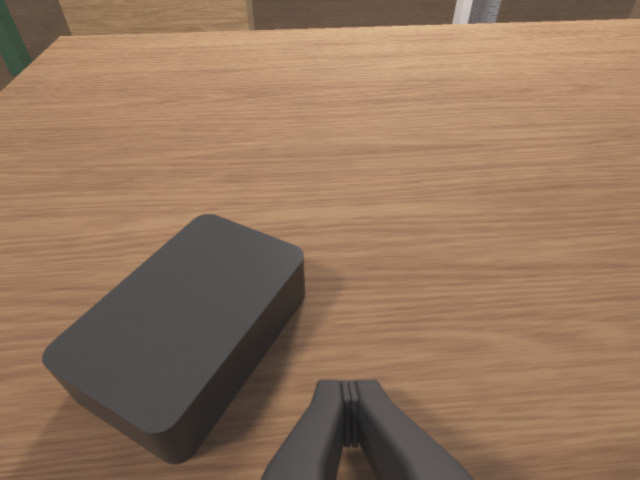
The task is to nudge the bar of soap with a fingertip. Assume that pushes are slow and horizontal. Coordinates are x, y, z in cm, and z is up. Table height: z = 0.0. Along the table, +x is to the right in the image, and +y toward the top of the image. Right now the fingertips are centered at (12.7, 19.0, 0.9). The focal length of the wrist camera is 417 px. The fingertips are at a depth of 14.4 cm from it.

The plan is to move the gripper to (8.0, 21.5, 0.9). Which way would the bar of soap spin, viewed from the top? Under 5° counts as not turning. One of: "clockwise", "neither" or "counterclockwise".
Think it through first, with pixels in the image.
The push goes from (347, 401) to (221, 337).
In the image, it goes mostly left.
The center of mass is at (194, 318). Projected to the push's height, it's at (196, 324).
The push's line passes through the center of mass.
Pushing left, through the center of mass, slides it with almost no turn.
Answer: neither
